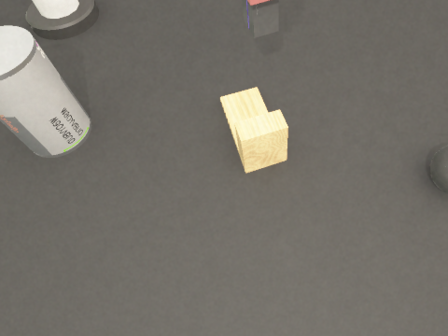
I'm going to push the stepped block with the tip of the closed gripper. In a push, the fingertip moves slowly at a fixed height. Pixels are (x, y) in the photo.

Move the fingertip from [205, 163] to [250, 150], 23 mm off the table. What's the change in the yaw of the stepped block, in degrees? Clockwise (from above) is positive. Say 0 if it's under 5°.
-18
